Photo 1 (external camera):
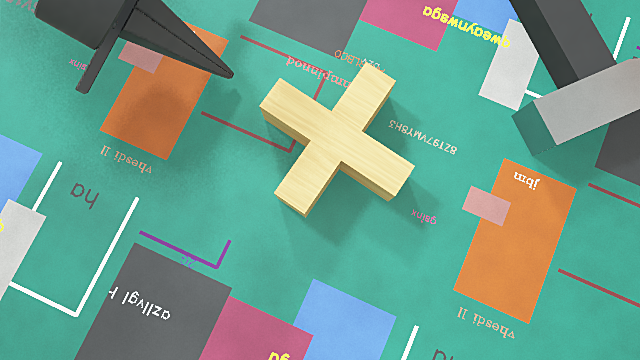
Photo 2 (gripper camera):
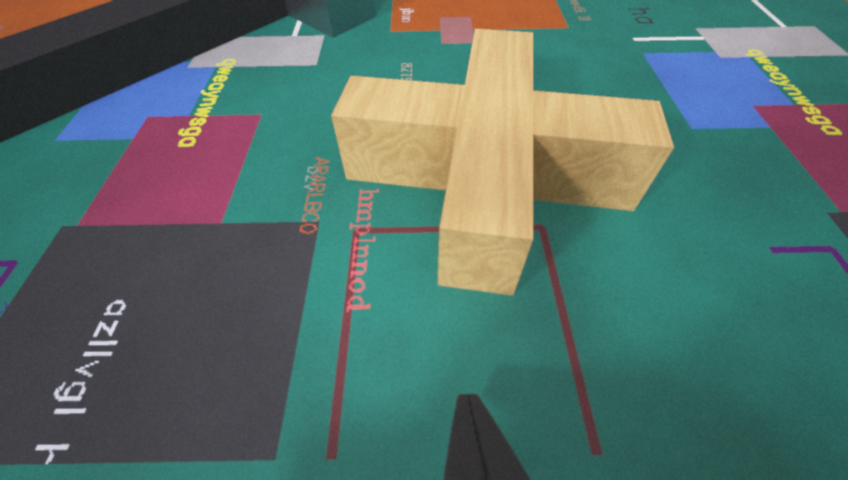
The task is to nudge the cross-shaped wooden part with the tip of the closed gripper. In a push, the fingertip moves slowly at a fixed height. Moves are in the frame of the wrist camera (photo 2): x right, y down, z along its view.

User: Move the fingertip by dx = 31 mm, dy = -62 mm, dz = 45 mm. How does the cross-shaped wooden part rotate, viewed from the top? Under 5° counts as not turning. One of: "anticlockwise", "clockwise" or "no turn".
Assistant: anticlockwise

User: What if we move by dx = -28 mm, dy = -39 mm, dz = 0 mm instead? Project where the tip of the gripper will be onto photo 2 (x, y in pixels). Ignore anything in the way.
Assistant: [349, 237]

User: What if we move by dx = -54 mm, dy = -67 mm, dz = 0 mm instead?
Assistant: [238, 118]
